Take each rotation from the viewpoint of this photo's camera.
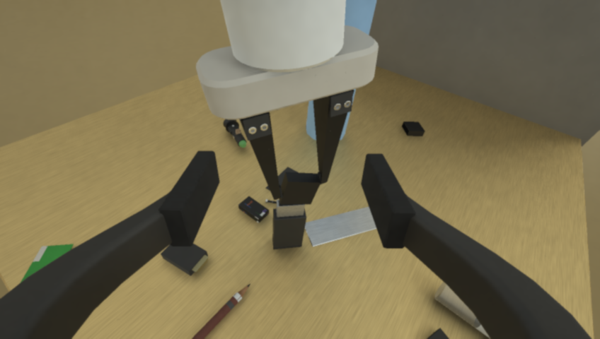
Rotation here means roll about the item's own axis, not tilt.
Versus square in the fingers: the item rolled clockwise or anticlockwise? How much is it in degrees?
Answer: clockwise, 10°
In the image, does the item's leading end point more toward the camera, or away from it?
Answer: away
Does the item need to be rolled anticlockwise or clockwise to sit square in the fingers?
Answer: anticlockwise
